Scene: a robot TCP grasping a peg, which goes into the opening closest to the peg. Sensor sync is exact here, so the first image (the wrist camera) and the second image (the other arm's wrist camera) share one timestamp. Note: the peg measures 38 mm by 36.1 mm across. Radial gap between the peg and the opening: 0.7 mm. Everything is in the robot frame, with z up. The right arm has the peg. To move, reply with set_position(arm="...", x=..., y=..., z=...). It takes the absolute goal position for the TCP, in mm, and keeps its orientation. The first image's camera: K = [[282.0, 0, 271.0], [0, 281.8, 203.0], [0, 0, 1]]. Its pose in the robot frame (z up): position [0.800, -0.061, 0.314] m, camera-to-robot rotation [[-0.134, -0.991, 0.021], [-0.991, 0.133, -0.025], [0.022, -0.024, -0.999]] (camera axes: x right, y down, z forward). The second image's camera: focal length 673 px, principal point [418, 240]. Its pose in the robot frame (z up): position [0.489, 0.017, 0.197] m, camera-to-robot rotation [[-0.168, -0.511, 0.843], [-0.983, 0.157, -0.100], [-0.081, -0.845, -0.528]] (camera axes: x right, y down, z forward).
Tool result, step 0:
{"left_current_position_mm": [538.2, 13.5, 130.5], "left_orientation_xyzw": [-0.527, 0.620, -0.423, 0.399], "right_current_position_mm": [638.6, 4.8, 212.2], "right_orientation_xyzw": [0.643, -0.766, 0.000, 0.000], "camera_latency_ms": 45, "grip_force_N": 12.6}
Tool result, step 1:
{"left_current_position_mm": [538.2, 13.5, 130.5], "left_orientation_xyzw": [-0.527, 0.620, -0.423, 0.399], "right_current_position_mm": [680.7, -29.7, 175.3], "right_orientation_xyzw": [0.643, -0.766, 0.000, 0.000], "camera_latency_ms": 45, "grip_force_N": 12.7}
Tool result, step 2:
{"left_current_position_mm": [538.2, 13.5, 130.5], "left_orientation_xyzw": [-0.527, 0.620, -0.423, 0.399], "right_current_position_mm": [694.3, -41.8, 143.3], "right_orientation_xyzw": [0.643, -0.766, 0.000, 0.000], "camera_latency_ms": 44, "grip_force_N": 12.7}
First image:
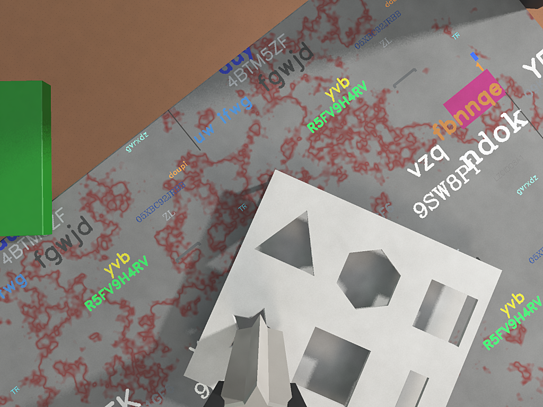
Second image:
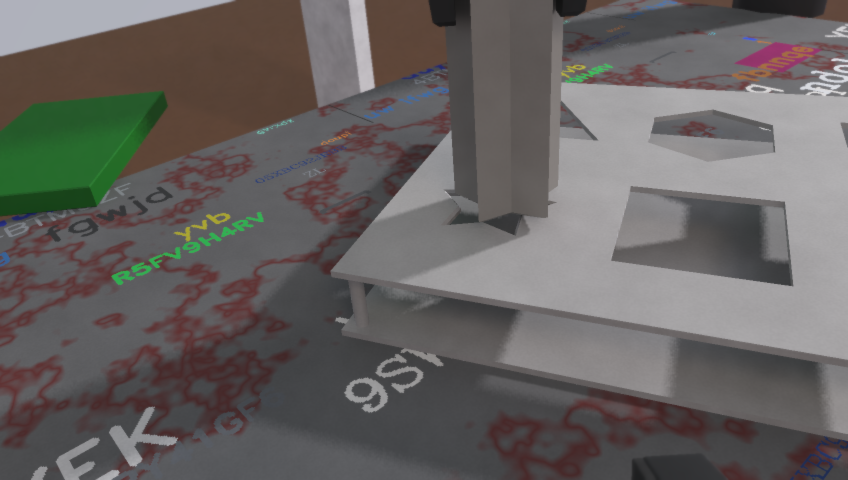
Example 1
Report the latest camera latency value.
44 ms
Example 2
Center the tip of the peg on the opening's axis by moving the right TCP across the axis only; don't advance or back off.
set_position(arm="right", x=697.6, y=-36.9, z=143.3)
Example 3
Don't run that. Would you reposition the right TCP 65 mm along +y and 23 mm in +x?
set_position(arm="right", x=717.3, y=23.2, z=143.3)
